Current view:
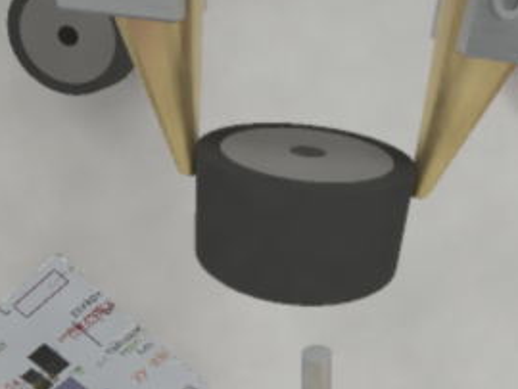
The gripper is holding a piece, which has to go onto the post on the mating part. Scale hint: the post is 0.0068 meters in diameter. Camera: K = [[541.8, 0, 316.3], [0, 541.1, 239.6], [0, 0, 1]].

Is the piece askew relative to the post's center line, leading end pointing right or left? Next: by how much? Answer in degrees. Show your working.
Leading end at (297,253)
20 mm back along its center line: (307,160)
If it were straight, that would be at (295,157)
The difference has a component of 11.4 px right
At about 5.23 px/mm, that's 11.4 / 5.23 = 2.2 mm
Its back end leans asin(2.2 / 20) = 6° that way, so its leading end points left
So: left, 6°
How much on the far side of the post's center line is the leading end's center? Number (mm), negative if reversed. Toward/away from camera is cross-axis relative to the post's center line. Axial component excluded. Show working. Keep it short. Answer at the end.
Leading end at (297,253), post at (316,353)
Gap along the axis ≈ 22.4 mm
Pushed straight on, it lands at (298,347)
Its miss has a component of 6.1 px away from the camera
Scale that way ≈ 2.49 px/mm
Offset = 6.1 / 2.49 = 2.4 mm
So: 2.4
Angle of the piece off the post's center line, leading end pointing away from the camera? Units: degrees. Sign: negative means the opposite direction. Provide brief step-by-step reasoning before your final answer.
If it were straight, the piece would be seen about 68° from end-on
It's seen about 63° from end-on
Its back end leans 68 - 63 = 5° toward the camera, so its leading end points away from the camera
So: 5
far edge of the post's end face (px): (316,344)
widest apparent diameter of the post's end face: 31 px
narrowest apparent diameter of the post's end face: 17 px
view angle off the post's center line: 57°
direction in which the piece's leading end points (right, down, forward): [-0.11, 0.89, 0.44]
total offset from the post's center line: 4.7 mm
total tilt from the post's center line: 8°
